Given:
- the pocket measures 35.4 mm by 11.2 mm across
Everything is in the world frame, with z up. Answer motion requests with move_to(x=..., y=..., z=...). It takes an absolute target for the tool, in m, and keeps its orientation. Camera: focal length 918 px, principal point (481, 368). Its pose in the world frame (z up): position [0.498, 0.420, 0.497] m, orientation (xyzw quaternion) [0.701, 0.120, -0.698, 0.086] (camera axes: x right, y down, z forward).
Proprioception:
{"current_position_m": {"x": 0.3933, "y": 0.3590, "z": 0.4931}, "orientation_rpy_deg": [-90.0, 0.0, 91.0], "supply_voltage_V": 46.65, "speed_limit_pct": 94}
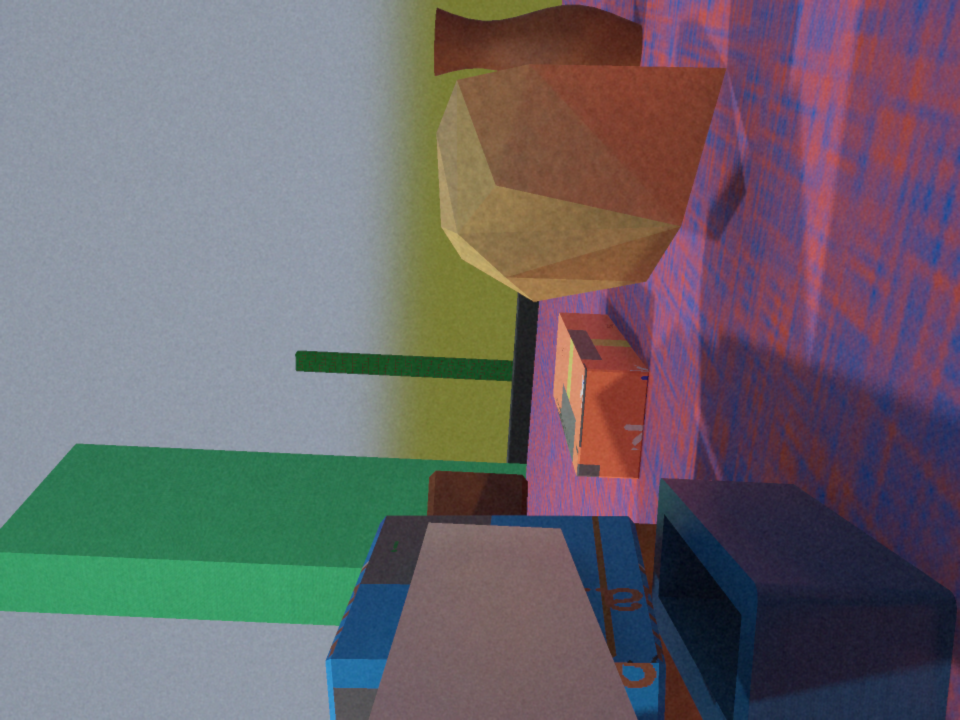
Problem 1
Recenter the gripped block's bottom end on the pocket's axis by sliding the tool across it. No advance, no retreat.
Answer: move_to(x=0.3984, y=0.3642, z=0.4931)
